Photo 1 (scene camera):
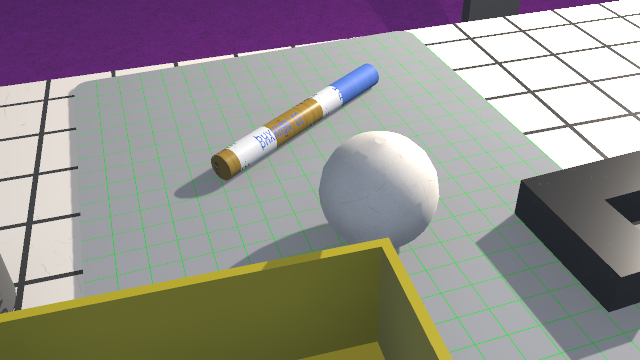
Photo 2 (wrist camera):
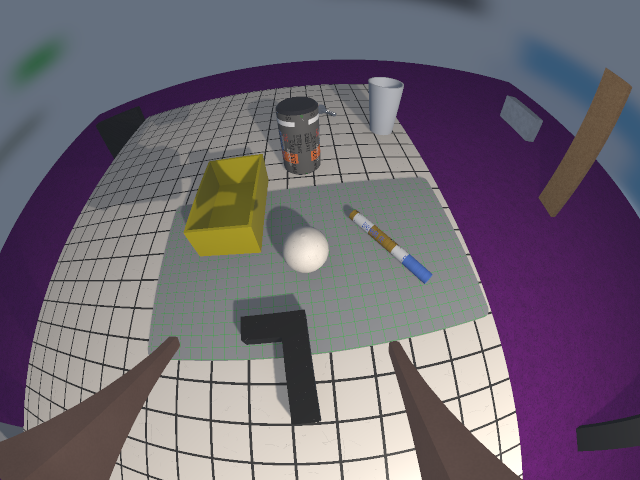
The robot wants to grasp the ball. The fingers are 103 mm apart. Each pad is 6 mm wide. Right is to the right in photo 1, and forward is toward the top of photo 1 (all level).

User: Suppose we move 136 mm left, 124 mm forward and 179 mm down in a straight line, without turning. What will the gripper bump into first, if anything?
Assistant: The table
